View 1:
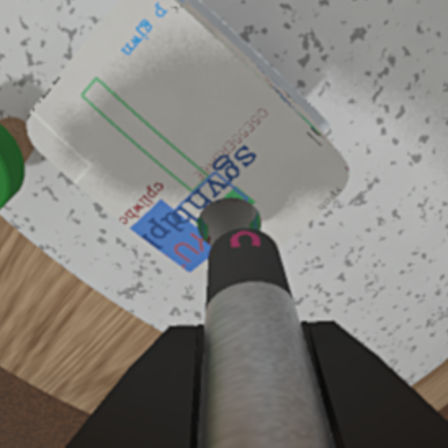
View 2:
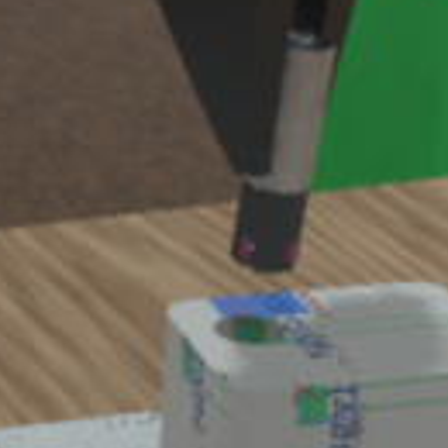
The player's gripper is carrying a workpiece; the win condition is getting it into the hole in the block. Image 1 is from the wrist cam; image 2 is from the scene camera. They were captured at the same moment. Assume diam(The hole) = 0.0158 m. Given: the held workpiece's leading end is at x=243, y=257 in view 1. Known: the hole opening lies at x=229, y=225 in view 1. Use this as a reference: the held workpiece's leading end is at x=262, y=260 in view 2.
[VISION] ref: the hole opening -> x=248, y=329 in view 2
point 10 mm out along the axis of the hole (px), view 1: x=230, y=248
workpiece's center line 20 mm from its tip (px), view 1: x=251, y=320
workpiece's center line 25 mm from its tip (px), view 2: x=281, y=152
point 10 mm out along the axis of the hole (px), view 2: x=251, y=287
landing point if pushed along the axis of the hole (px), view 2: x=257, y=336
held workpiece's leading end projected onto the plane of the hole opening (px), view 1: x=239, y=213
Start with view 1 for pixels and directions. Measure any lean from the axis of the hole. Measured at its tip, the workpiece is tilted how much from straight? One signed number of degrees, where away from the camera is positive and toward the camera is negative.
+6°
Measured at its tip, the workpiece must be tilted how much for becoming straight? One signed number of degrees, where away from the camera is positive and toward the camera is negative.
-6°
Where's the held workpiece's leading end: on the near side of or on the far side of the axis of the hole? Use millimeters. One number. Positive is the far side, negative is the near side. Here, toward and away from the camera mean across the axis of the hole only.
-3.0
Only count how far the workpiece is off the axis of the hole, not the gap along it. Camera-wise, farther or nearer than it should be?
Nearer
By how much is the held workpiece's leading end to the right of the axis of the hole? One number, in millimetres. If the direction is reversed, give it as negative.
2.5
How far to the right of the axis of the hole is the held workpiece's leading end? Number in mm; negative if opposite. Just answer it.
2.5
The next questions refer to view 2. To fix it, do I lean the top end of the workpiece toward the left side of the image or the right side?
Left side
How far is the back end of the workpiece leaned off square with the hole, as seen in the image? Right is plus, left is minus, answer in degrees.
5°
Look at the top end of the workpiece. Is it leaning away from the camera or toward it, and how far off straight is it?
Toward the camera, 2 degrees
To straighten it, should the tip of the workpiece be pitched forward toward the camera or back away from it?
The tip should be pitched forward toward the camera.
